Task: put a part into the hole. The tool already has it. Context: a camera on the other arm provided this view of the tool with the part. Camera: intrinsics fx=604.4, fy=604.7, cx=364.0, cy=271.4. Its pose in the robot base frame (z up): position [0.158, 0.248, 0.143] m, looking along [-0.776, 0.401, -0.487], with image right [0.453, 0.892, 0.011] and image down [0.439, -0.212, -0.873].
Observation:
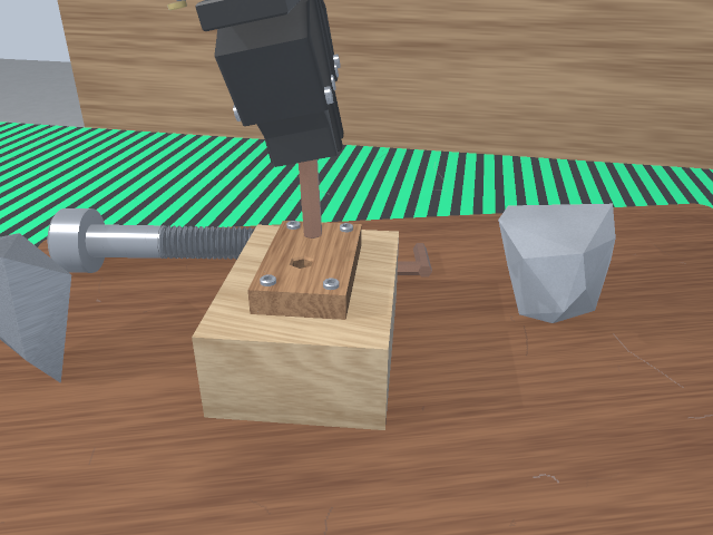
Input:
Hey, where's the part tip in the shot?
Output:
(313, 234)
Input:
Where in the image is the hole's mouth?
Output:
(302, 262)
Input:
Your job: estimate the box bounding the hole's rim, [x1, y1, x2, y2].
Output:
[291, 257, 312, 267]
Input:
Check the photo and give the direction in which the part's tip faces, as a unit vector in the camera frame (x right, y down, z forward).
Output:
[0.02, 0.87, 0.50]
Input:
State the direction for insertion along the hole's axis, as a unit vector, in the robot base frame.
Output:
[0.00, 0.00, -1.00]
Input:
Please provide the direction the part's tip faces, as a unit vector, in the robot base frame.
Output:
[0.00, 0.04, -1.00]
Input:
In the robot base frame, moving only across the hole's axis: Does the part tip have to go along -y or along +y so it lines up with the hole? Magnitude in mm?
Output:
4.8 mm -y
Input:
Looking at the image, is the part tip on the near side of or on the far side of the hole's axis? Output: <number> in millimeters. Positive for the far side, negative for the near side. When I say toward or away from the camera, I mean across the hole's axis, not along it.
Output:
2.2
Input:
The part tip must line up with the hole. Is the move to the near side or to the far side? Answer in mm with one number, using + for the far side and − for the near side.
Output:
-2.2
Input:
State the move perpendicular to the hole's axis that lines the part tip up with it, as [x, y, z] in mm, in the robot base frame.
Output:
[0.5, -4.8, 0.0]
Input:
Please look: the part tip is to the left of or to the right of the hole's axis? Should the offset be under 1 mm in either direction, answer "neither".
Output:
Right
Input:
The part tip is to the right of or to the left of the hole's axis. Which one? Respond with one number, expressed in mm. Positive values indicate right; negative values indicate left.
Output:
4.2
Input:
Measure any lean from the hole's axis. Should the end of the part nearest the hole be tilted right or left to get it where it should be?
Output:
left
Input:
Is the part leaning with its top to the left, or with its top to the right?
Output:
Top to the left
